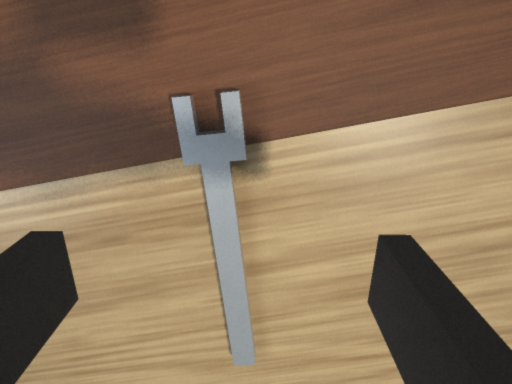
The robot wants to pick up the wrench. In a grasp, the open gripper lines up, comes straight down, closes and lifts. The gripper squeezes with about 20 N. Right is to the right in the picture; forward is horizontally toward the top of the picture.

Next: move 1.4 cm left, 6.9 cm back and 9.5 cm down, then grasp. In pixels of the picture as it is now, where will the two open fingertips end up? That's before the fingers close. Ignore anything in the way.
(150, 269) and (289, 270)

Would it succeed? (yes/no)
yes

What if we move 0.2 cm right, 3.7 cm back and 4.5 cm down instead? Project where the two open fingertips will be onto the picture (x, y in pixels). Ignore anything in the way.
(144, 274) and (335, 276)

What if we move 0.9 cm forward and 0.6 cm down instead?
(78, 227) and (368, 230)
